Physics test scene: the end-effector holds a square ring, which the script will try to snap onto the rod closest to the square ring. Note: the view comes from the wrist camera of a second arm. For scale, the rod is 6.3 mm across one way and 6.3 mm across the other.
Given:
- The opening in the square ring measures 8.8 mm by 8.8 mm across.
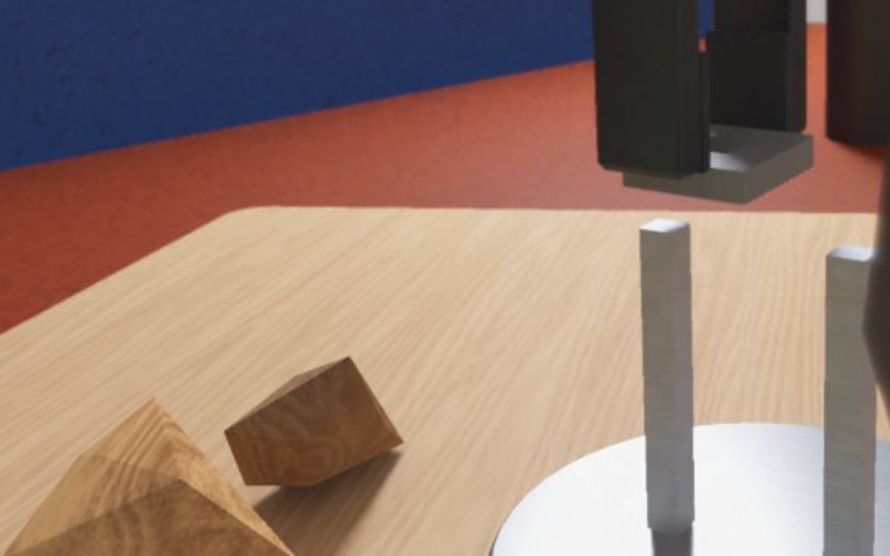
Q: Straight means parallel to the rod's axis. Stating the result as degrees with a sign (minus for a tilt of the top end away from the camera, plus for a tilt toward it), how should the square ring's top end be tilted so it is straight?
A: -3°

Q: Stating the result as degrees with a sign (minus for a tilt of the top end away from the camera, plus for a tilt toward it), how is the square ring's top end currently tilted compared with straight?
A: +3°

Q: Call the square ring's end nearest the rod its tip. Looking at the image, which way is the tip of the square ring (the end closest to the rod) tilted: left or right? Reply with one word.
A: right

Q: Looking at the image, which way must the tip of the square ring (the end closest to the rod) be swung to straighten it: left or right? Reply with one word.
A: left

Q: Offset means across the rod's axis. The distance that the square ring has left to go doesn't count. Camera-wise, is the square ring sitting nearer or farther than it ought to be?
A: farther

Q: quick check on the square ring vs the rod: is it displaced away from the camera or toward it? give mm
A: away from the camera, 2.2 mm

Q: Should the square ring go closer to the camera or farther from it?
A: Closer

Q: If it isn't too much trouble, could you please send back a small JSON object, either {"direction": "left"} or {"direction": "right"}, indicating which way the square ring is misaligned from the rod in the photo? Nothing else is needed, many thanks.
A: {"direction": "right"}

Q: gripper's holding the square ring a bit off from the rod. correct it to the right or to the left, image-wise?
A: to the left

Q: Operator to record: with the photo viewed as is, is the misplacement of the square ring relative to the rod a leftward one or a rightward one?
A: Rightward
